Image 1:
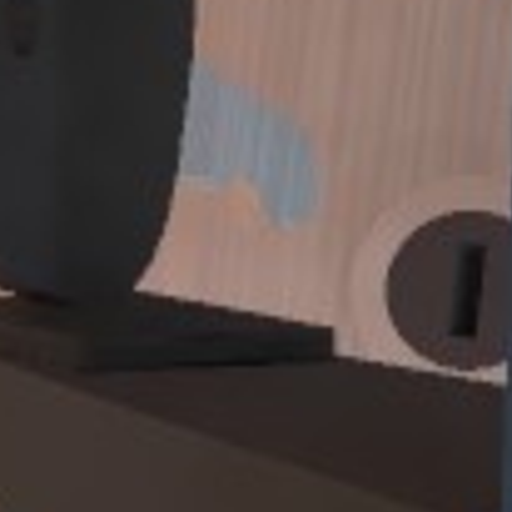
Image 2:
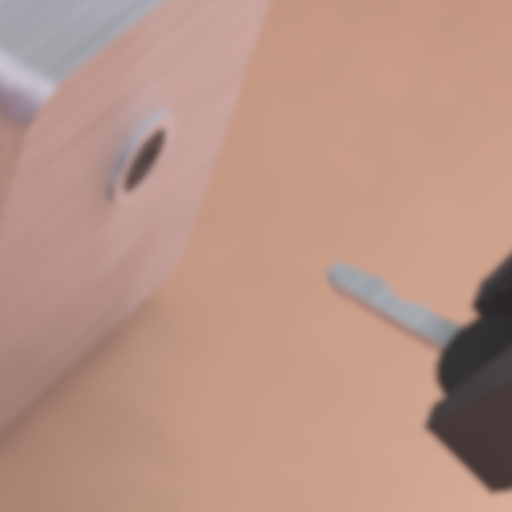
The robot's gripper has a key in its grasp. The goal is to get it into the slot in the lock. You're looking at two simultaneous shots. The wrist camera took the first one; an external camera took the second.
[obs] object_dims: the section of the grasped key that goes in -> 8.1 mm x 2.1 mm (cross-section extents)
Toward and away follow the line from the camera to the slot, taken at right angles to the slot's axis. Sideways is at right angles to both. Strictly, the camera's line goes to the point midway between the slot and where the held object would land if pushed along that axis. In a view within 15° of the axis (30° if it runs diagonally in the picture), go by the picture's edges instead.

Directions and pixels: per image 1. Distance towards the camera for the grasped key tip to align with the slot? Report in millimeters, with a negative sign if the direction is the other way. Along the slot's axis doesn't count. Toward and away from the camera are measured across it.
0.0

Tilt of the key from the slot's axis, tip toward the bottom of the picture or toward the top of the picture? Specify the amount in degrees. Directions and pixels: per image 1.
0°
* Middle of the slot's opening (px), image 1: [467, 289]
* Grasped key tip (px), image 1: [303, 197]
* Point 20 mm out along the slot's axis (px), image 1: [394, 248]
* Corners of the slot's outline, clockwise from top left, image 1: [459, 241], [486, 243], [476, 338], [448, 336]
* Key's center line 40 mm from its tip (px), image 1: [55, 53]
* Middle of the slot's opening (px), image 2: [144, 160]
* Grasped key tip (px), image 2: [331, 268]
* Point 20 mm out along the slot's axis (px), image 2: [235, 213]
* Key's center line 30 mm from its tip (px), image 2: [477, 354]
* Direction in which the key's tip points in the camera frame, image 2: [-0.74, -0.48, 0.46]
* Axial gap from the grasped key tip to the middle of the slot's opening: 40.4 mm
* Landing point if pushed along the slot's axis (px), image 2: [144, 160]
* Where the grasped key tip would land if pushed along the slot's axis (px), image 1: [467, 289]

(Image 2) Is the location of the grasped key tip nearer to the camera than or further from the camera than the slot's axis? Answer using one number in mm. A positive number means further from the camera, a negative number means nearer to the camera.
0.0
